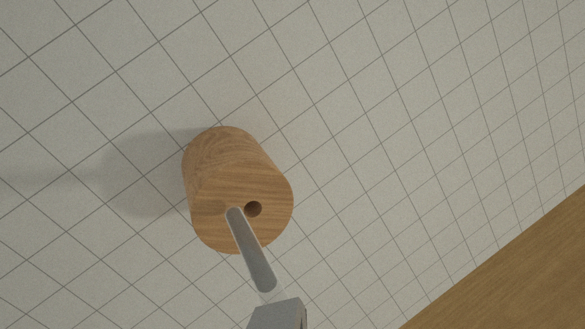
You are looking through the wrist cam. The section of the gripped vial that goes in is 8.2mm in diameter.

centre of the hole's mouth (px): (252, 209)
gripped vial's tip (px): (233, 212)
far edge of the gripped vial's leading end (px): (236, 219)
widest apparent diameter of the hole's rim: 19 px
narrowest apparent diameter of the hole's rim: 16 px
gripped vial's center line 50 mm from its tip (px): (261, 272)
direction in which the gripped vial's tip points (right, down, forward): [-0.33, -0.29, 0.90]
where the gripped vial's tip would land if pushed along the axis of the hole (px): (230, 205)
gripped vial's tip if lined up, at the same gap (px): (256, 216)
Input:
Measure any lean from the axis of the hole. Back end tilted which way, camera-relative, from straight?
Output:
Toward the camera.
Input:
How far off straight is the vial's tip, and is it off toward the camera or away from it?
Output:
4°, away from the camera
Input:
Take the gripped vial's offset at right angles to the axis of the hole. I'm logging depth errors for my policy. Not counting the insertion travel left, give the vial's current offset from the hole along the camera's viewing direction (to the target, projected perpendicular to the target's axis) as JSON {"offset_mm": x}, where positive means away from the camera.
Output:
{"offset_mm": -7.2}
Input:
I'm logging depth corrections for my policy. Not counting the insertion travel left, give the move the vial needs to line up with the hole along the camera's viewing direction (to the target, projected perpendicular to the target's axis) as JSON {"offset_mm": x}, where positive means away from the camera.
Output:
{"offset_mm": 7.2}
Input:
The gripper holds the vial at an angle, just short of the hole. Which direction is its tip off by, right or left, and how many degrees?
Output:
Left, 2 degrees
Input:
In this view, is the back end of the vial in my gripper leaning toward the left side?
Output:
No
